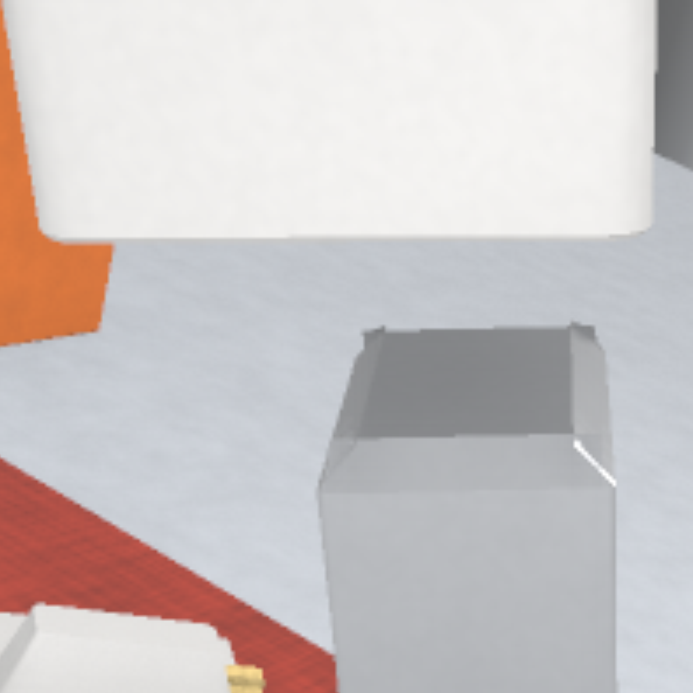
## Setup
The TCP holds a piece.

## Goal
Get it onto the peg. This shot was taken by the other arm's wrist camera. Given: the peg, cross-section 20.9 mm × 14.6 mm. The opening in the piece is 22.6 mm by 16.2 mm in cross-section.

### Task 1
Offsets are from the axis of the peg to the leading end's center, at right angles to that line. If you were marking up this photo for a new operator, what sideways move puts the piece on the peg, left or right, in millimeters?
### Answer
Right, 4.1 mm

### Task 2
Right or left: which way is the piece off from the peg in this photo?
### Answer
It's off to the left.

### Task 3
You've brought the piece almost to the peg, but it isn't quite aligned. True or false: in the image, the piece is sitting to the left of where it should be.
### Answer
True

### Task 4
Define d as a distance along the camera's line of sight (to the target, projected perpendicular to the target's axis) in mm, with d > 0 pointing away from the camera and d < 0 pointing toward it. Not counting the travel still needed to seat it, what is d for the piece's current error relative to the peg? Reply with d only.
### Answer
1.0
